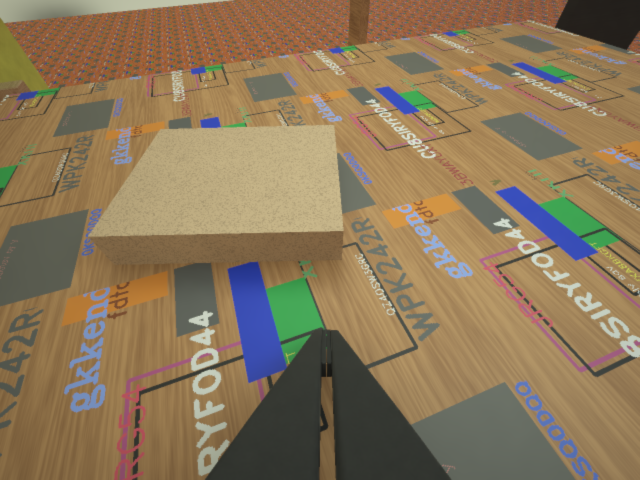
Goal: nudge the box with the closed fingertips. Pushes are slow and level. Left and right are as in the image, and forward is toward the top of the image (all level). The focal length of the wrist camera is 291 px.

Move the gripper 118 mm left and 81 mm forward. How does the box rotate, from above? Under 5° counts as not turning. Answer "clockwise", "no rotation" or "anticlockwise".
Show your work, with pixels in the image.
The push goes from [326, 335] to [140, 214].
In the image, it goes mostly left.
The center of mass is at [238, 185]. Projected to the push's height, it's at [240, 190].
The push's line passes below the center of mass.
Pushing left, below the center of mass, turns it clockwise.
Answer: clockwise

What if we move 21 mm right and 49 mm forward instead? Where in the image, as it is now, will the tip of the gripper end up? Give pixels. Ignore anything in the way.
[361, 251]

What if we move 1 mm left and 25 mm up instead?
[322, 309]
